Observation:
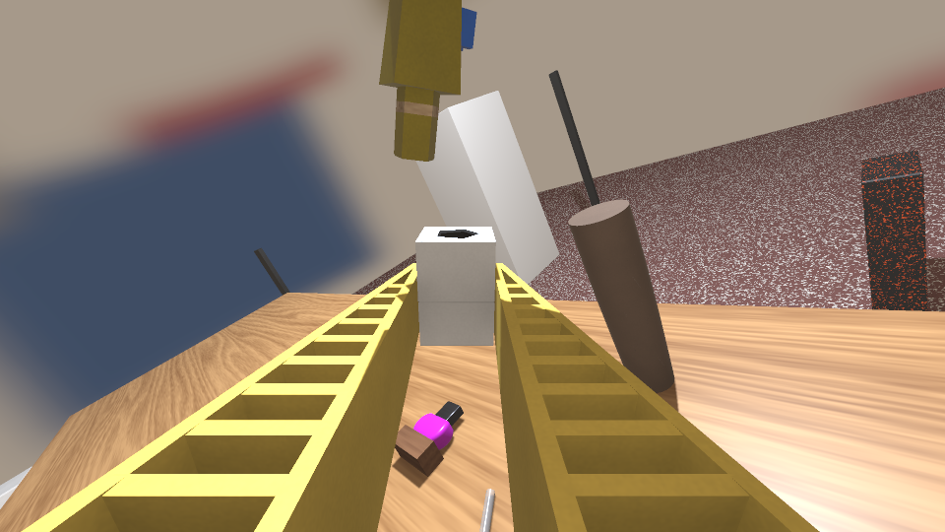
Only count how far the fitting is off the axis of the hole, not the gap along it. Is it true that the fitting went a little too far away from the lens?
No
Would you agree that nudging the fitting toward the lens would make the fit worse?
Yes
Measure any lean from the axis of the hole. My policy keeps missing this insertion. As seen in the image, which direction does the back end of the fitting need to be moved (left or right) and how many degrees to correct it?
Left, 7.0 degrees
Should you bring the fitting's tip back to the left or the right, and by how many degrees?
The right, 7.0°
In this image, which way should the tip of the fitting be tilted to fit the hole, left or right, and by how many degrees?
Right, 7.0 degrees
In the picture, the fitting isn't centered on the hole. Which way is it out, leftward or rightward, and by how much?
Leftward, 13 mm
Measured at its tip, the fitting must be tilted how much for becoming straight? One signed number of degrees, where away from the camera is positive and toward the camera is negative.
-4.4°
